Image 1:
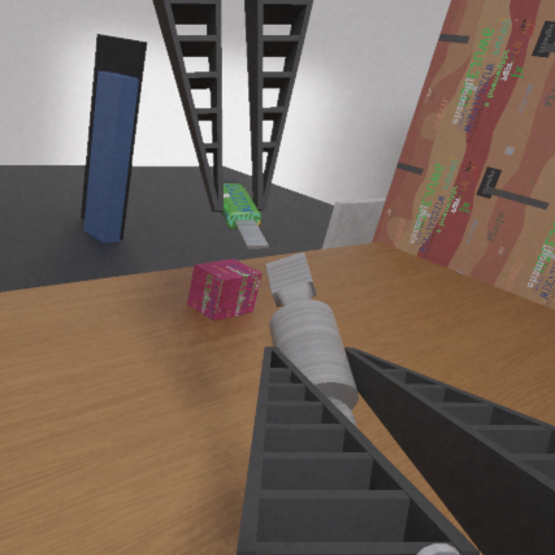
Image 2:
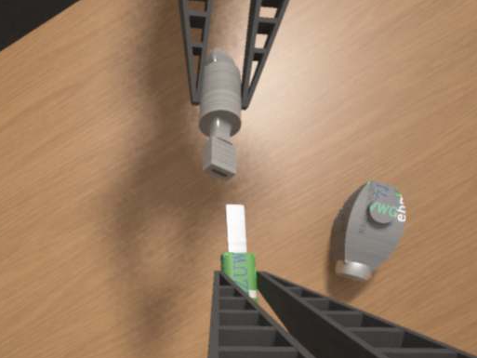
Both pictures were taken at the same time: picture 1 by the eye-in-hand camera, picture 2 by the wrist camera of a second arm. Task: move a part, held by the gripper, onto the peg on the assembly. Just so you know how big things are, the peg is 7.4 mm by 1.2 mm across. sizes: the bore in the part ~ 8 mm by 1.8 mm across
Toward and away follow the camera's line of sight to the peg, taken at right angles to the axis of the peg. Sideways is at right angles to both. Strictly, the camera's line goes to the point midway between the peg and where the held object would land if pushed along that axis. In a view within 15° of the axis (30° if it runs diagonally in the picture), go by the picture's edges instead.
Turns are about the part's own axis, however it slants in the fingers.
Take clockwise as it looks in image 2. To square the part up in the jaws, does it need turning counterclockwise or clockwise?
counterclockwise

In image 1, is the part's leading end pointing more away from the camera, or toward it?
away
